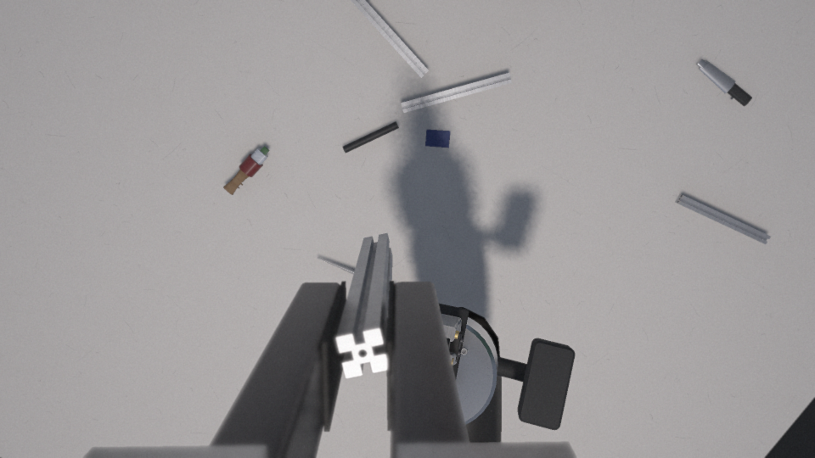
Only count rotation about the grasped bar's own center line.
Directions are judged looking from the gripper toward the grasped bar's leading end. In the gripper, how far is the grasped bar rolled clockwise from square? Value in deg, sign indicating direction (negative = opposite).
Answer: -12
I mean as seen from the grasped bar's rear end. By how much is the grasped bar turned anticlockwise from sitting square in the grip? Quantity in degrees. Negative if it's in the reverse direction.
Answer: 12
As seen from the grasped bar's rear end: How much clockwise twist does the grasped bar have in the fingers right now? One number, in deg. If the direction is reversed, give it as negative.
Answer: -12
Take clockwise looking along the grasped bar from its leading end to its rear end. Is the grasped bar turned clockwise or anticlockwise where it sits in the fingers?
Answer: Clockwise
